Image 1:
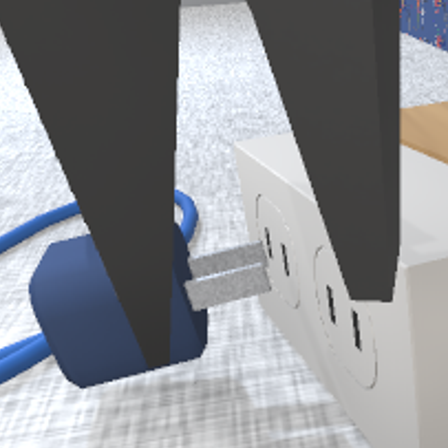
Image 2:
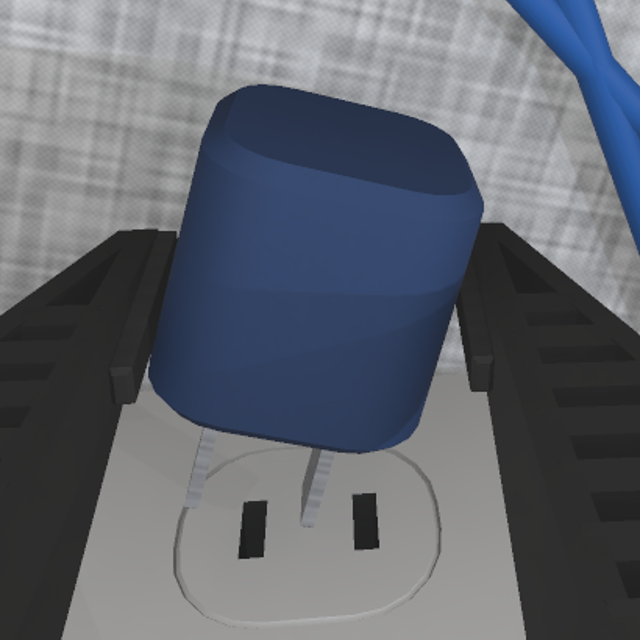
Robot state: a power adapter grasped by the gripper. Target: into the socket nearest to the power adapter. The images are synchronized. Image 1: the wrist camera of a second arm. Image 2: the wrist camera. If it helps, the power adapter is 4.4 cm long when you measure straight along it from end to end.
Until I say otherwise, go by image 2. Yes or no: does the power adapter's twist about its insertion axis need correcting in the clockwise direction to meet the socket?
No
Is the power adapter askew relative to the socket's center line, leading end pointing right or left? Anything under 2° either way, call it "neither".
left
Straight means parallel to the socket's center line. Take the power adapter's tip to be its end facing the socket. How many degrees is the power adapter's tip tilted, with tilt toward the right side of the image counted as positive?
-15°
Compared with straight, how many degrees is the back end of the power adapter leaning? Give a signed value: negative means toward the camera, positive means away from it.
+6°
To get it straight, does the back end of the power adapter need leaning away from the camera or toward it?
Toward the camera
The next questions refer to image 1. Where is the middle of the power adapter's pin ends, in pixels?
[266, 264]
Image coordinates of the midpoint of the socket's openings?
[276, 251]
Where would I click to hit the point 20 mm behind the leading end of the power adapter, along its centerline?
[174, 288]
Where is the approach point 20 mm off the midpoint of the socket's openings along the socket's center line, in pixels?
[186, 271]
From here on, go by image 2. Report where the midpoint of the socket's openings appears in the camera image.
[309, 524]
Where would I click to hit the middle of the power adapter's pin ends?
[251, 499]
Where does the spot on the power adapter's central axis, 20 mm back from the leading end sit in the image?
[293, 341]
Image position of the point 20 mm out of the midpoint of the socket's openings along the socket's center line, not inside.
[306, 384]
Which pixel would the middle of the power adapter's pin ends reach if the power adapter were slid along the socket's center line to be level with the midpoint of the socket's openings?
[252, 527]
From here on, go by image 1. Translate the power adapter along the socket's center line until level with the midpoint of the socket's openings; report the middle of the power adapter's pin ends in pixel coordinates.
[285, 260]
